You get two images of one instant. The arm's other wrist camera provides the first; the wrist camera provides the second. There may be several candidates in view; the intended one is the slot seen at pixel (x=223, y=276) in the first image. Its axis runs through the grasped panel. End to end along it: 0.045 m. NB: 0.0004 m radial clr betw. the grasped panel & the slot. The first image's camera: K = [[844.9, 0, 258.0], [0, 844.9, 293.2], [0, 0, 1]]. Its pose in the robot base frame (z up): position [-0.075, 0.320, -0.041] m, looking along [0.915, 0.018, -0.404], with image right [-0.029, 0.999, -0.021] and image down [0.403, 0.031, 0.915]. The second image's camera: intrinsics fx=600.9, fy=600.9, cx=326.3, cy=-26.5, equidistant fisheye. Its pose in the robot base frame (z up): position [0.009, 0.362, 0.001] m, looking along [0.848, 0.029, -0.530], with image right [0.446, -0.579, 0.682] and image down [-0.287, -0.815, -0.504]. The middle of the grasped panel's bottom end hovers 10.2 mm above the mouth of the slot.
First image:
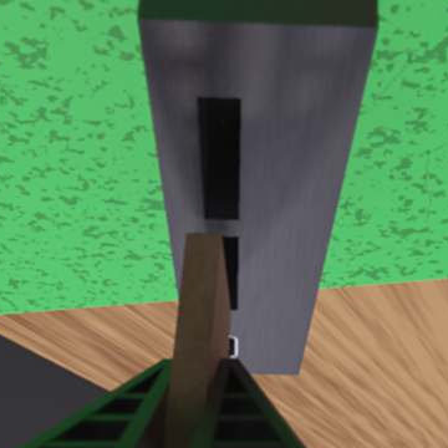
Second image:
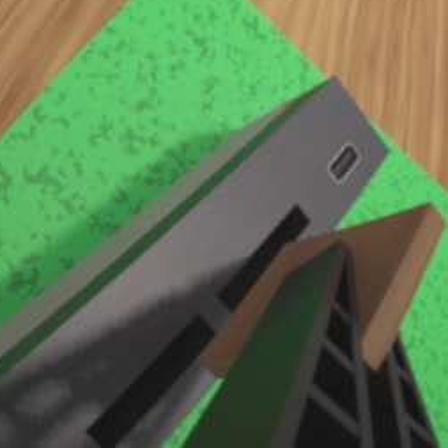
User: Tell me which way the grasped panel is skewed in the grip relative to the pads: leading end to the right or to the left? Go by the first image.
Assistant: right
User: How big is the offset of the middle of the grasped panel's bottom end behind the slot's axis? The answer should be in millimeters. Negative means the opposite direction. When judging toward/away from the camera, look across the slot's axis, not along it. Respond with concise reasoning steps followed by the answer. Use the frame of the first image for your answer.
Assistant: The first image: leading end at (211, 278), slot at (223, 276)
The second image: leading end at (253, 307), slot at (267, 255)
Let g be the gap along the axis, d the offset away from the first image's camera, and s the offset to the right in the first image
s ≈ -2.5 mm
In the first image it looks 0.5 mm out along the axis: 0.91 g + 0.42 d = 0.5
In the second image it looks 10.8 mm across the axis (down is positive): -0.41 d - 0.91 s = 10.8
Solving: g = 10.1 mm, d = -20.8 mm
=> -20.8
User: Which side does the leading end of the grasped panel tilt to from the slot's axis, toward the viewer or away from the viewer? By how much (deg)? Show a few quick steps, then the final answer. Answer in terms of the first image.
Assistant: If it were straight, the grasped panel would be seen about 65° from end-on
It's seen about 65° from end-on
Its back end leans 65 - 65 = 0°
=> 0°
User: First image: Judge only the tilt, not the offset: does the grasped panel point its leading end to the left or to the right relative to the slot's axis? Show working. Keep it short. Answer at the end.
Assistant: Leading end at (211, 278)
20 mm back along its center line: (202, 371)
If it were straight, that would be at (206, 371)
The difference has a component of 4.4 px to the left
At about 5.13 px/mm, that's 4.4 / 5.13 = 0.9 mm
Its back end leans asin(0.9 / 20) = 3° that way, so its leading end points to the right
=> right
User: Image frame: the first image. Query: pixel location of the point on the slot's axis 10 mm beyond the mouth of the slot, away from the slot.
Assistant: (221, 316)
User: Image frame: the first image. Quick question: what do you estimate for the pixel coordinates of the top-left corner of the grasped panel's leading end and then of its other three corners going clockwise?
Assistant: (186, 231), (221, 233), (231, 316), (202, 314)
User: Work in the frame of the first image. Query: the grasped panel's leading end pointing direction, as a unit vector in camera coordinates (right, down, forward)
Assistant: [0.06, -0.91, 0.41]
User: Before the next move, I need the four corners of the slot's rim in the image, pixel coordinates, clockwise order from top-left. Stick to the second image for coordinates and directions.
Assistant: (296, 202), (311, 221), (233, 315), (215, 294)
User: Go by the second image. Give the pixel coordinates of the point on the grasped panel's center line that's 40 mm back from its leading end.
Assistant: (388, 283)
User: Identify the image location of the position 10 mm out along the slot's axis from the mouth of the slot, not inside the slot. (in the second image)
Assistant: (292, 248)
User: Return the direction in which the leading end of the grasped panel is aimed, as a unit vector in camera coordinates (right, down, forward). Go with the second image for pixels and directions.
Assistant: [-0.71, 0.47, 0.53]
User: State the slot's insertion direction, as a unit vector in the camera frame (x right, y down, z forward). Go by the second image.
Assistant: [-0.68, 0.50, 0.53]
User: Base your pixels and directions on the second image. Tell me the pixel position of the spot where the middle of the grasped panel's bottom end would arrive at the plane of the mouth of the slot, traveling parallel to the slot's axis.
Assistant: (227, 312)
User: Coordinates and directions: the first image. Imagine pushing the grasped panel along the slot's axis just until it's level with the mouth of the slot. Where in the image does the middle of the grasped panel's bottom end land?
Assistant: (213, 234)
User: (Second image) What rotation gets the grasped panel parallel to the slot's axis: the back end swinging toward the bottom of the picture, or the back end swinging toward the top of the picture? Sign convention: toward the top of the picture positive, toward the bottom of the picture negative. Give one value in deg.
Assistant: 2
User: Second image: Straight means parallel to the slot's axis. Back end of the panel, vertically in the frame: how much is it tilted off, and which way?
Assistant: 2°, down
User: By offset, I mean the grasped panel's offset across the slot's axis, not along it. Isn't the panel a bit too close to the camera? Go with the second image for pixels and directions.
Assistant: Yes
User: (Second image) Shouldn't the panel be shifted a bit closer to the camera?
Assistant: No
